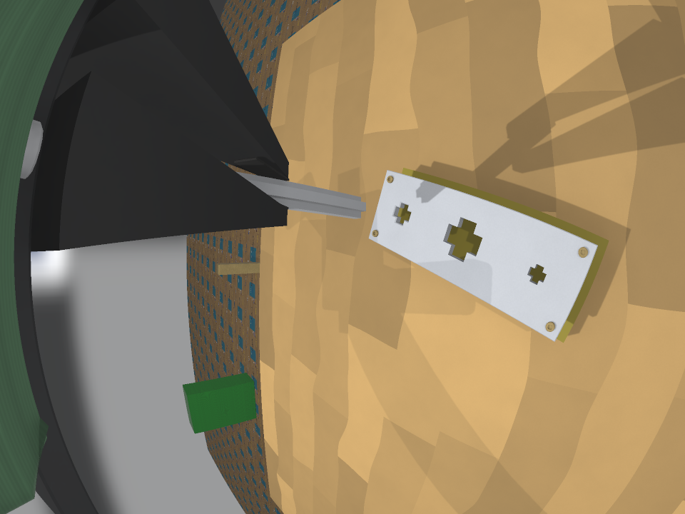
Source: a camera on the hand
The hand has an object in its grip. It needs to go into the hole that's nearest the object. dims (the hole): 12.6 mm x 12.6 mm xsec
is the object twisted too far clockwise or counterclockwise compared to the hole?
counterclockwise

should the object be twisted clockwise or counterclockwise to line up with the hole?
clockwise

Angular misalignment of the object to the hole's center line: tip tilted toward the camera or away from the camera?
Away

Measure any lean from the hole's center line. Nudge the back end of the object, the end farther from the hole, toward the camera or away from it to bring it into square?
Away from it

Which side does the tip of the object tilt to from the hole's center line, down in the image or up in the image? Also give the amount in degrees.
3° down

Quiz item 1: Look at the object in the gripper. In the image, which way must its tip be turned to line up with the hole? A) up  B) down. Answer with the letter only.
A

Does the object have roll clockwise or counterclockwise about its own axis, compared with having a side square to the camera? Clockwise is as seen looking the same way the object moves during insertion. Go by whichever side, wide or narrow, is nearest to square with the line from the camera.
Counterclockwise

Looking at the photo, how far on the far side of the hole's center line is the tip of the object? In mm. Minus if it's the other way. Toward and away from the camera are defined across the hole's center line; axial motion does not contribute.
0.1

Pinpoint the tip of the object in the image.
[358, 208]

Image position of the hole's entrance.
[401, 213]

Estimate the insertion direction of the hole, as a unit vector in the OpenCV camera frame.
[0.76, -0.02, 0.65]

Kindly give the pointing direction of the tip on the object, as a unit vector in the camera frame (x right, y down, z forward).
[0.71, 0.01, 0.71]

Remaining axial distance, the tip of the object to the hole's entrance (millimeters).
36.3 mm

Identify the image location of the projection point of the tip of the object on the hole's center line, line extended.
[358, 208]

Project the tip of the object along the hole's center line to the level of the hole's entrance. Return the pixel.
[401, 213]
